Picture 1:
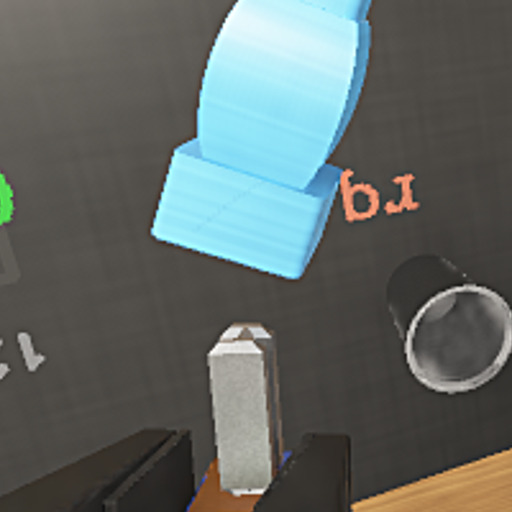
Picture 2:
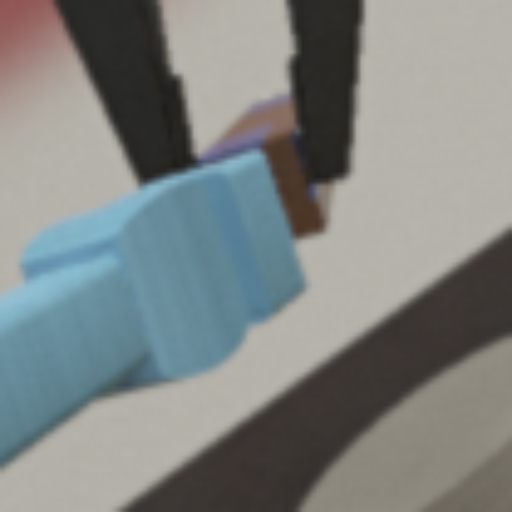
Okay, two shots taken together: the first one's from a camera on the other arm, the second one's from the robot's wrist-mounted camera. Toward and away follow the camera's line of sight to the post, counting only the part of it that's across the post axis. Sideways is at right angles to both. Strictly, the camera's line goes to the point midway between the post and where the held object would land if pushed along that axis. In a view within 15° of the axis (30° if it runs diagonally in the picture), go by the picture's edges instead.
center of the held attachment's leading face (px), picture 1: [243, 237]
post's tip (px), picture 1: [241, 332]
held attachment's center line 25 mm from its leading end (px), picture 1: [313, 15]
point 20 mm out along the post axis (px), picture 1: [227, 158]
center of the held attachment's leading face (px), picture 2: [223, 238]
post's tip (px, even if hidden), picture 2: [247, 222]
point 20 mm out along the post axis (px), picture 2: [229, 256]
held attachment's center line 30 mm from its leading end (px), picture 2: [66, 335]
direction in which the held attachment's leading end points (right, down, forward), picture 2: [0.34, -0.09, 0.94]
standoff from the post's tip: 11 mm
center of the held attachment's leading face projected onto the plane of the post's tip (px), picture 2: [234, 219]
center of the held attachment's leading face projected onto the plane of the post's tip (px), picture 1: [251, 334]
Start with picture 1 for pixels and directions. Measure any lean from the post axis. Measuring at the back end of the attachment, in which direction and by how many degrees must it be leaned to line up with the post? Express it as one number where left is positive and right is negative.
+19°
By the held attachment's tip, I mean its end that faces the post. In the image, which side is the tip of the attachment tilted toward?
Left
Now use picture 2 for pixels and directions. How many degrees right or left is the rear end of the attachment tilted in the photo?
19° left.
